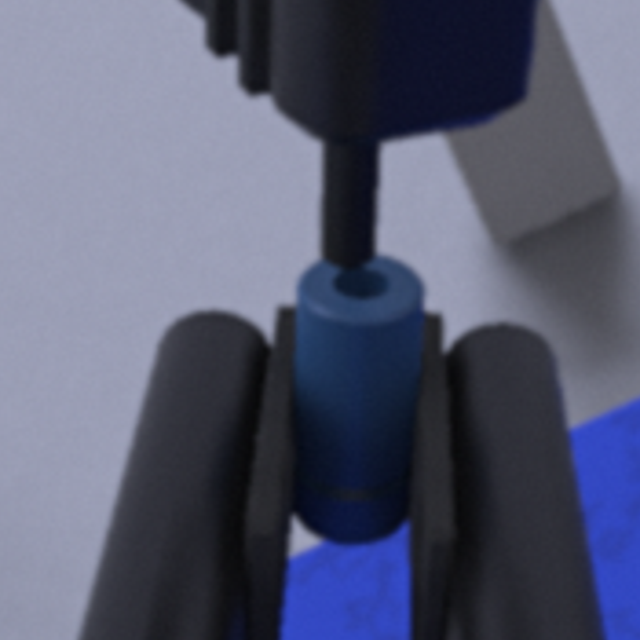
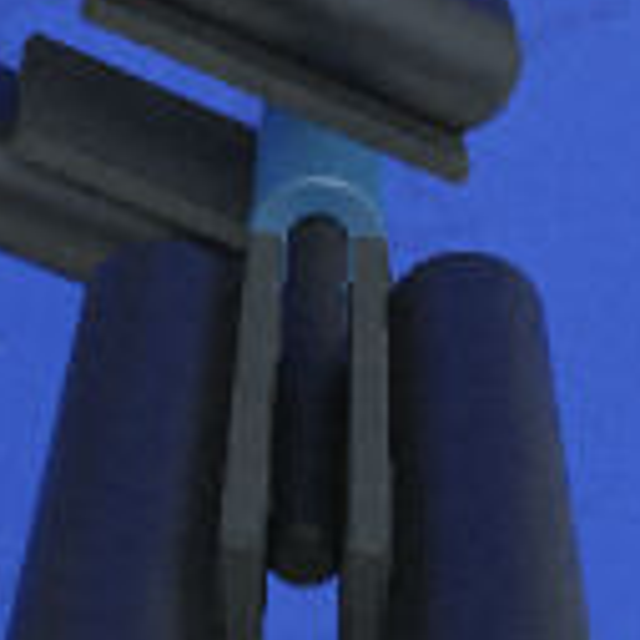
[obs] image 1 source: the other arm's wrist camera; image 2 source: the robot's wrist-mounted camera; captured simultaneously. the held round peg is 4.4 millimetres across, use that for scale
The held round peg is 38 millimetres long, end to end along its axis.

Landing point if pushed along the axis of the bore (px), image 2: [317, 225]
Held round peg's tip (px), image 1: [347, 259]
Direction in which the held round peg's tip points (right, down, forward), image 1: [-0.05, 0.85, 0.52]
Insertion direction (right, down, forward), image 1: [-0.05, 0.85, 0.52]
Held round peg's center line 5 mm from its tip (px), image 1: [349, 203]
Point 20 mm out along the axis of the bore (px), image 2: [312, 386]
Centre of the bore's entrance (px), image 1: [361, 283]
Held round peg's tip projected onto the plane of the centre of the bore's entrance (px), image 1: [346, 287]
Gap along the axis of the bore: 2.6 mm
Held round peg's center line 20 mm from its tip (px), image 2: [310, 390]
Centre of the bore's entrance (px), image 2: [317, 241]
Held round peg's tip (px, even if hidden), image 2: [316, 241]
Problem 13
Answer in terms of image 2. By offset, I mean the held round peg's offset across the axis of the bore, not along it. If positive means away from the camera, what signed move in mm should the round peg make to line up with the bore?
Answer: +1.3 mm
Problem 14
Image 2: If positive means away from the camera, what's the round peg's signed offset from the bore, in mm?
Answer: -1.3 mm
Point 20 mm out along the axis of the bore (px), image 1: [371, 49]
